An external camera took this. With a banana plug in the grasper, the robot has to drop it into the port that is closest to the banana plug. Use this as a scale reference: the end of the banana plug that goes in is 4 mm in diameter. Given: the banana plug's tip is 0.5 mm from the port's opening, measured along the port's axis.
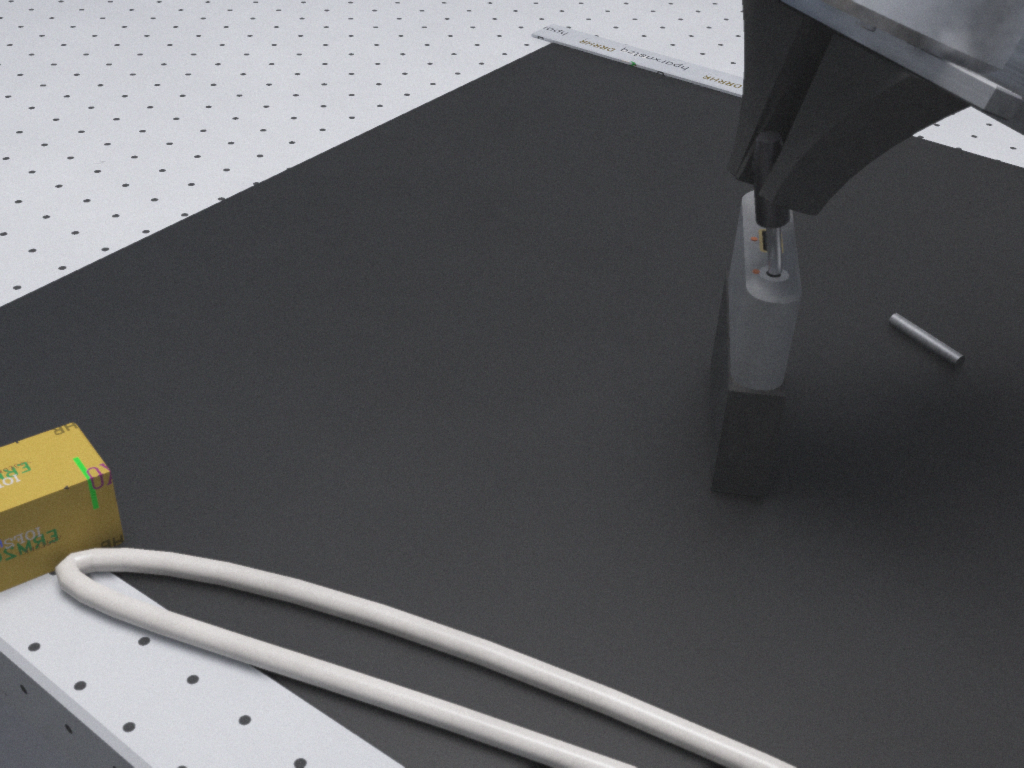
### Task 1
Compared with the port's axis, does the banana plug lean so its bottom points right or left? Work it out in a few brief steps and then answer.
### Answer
Bottom at (775, 272)
30 mm back along its center line: (771, 181)
If it were straight, that would be at (794, 175)
The difference has a component of 21.8 px left
At about 3.81 px/mm, that's 21.8 / 3.81 = 5.7 mm
Its top leans asin(5.7 / 30) = 11° that way, so its bottom points right
Final answer: Right
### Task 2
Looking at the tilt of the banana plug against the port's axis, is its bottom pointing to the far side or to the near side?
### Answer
Far side
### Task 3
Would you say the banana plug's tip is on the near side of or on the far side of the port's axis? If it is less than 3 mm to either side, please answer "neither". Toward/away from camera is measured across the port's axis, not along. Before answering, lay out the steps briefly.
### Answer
Bottom at (775, 272), port at (773, 273)
Gap along the axis ≈ 0.5 mm
Pushed straight in, it lands at (775, 273)
Its miss has a component of 0.5 px to the far side
Scale that way ≈ 1.75 px/mm
Offset = 0.5 / 1.75 = 0.3 mm
Final answer: neither
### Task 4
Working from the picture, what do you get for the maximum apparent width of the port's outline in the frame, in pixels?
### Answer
15
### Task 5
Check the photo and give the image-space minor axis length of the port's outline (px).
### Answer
7
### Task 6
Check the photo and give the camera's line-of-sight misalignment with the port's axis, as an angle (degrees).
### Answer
61
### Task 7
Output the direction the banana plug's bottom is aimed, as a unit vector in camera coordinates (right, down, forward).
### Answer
[0.18, 0.75, 0.64]
